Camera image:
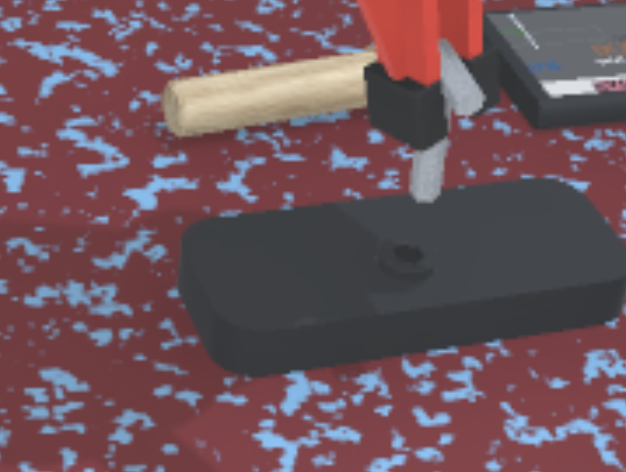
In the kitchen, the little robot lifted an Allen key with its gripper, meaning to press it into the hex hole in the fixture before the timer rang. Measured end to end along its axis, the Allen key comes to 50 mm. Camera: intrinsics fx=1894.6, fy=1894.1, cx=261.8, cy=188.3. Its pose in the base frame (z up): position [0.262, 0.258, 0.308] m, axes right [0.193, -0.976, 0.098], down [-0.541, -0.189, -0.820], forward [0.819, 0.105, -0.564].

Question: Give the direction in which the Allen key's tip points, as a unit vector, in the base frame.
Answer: [0.22, -0.04, -0.97]
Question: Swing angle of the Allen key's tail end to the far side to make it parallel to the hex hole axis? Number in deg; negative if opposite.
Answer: 13
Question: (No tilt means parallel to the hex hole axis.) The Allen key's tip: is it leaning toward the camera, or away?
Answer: away
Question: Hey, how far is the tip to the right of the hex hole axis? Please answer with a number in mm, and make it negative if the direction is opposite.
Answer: 1
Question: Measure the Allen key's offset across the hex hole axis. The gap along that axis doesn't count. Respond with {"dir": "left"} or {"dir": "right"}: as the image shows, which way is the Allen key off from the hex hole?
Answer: {"dir": "right"}
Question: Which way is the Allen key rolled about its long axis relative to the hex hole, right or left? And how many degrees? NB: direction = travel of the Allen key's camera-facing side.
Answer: Unclear from this view: probably between 29° left and 18° right. A closer look or another angle would help.
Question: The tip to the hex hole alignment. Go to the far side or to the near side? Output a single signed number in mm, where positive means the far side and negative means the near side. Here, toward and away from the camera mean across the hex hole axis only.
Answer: 1
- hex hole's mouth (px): (408, 253)
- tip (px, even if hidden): (424, 192)
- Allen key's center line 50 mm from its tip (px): (442, 47)
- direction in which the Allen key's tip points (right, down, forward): [-0.02, 0.68, 0.73]
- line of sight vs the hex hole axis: 54°
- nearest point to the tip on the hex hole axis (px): (419, 189)
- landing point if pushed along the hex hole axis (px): (413, 256)
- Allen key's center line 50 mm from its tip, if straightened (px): (455, 22)
